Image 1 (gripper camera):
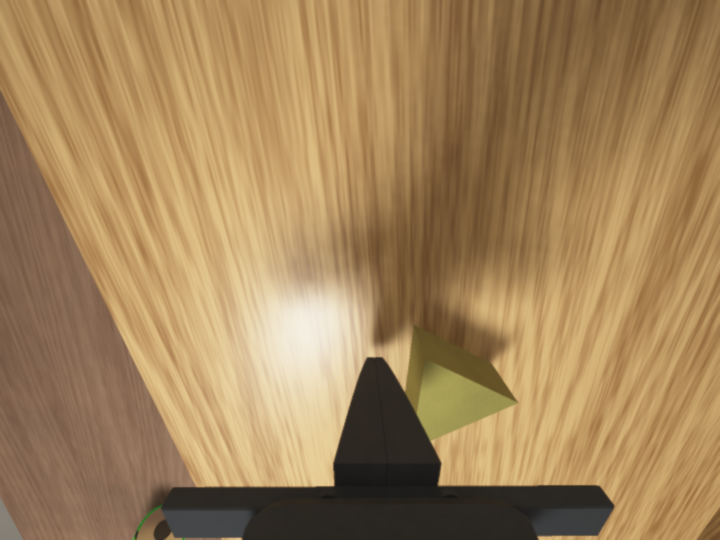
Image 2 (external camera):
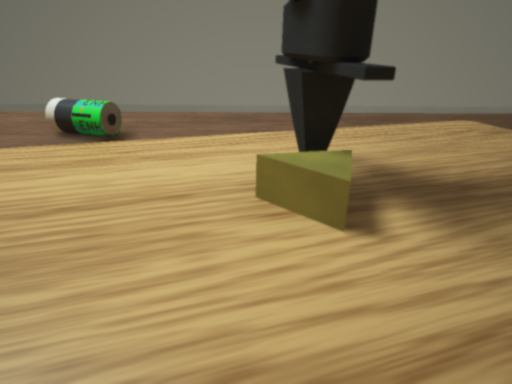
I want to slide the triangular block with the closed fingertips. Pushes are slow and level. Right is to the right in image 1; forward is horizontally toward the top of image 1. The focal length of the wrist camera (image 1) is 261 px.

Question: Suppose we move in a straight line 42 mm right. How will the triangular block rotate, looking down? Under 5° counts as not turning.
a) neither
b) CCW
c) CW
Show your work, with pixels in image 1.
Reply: The push goes from (374, 362) to (452, 362).
In image 1, it goes mostly right.
The center of mass is at (442, 384). Projected to the push's height, it's at (440, 379).
The push's line passes above the center of mass.
Pushing right, above the center of mass, turns it clockwise.
Answer: c
